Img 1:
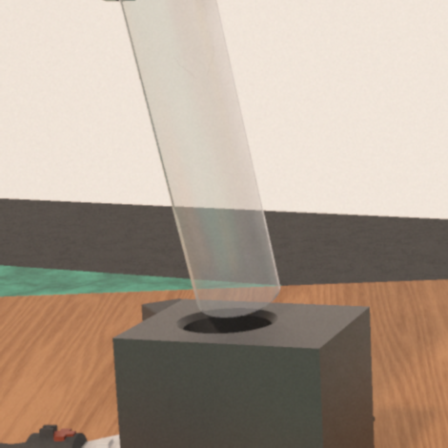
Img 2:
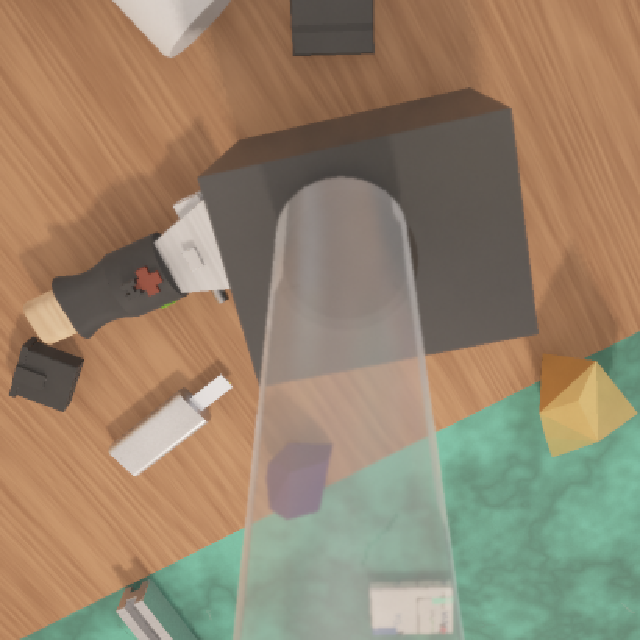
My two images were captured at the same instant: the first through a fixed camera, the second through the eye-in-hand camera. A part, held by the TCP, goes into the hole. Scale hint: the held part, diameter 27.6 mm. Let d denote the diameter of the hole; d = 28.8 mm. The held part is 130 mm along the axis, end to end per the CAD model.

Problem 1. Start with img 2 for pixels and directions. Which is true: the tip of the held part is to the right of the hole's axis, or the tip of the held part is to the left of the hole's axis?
left
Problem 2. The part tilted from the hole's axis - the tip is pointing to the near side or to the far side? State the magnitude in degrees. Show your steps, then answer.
If it were straight, the part would be seen about 14° from end-on
It's seen about 32° from end-on
Its tail end leans 32 - 14 = 18° to the far side, so its tip points to the near side
Answer: 18° to the near side
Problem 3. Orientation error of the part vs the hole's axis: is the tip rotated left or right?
left
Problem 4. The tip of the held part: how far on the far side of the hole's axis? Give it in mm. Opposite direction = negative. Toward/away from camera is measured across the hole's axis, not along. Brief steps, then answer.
Img 2: tip at (341, 233), hole at (345, 263)
Img 1: tip at (239, 297), hole at (227, 320)
Let g be the gap along the axis, d the offset away from img 2's camera, and s the offset to the right in img 2
s ≈ -1.2 mm
In img 2 it looks -6.2 mm out along the axis: 0.29 g + 0.96 d + 0.01 s = -6.2
In img 1 it looks 7.3 mm out along the axis: 0.97 g - 0.19 d - 0.16 s = 7.3
Solving: g = 5.7 mm, d = -8.2 mm
Answer: -8.2
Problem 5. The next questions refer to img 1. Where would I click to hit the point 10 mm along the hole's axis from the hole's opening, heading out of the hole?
(225, 290)
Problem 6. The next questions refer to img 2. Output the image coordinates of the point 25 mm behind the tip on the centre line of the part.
(343, 306)
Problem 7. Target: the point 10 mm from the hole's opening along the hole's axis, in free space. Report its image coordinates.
(344, 276)
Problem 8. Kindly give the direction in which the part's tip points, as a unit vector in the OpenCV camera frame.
[-0.01, -0.67, 0.74]
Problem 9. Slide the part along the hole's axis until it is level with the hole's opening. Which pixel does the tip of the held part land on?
(342, 227)
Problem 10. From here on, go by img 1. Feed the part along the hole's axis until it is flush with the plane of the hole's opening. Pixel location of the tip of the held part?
(240, 314)
